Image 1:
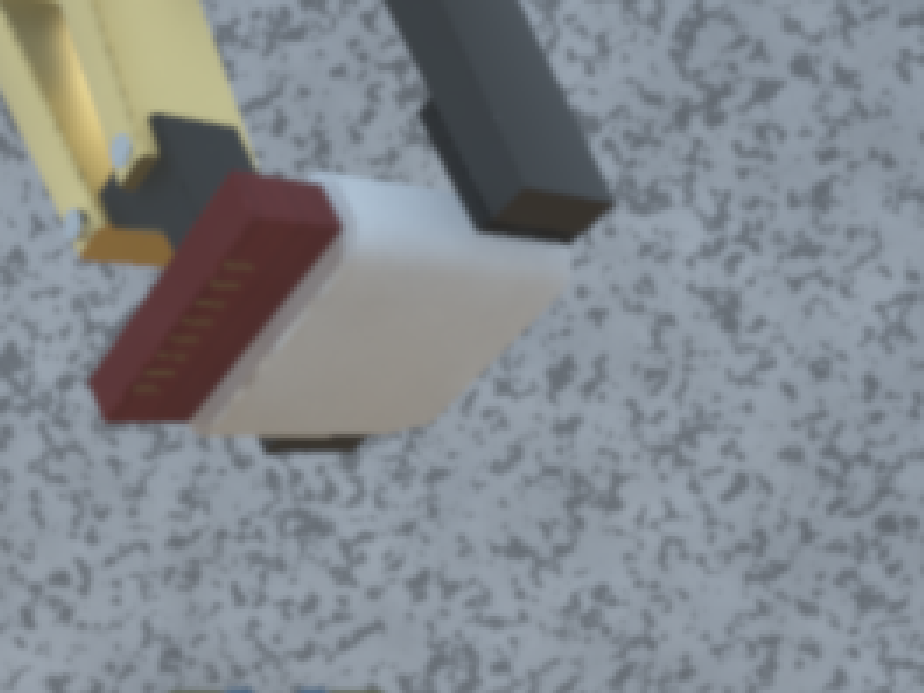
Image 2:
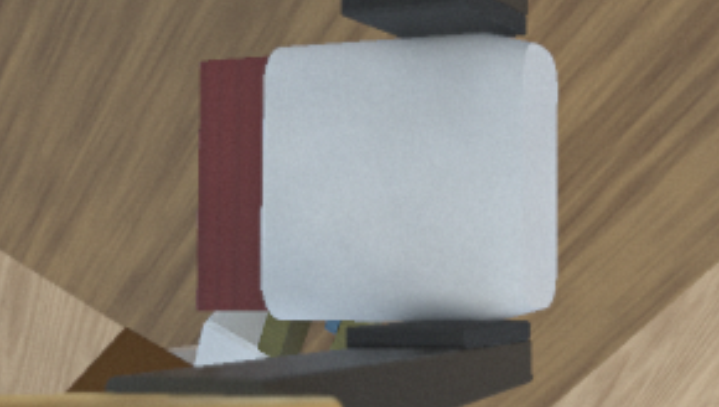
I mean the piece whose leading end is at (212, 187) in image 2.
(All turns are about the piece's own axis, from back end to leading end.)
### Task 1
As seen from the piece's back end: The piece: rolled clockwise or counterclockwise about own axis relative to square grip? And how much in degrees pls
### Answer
clockwise, 2 degrees
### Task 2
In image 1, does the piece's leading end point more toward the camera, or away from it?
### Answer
toward
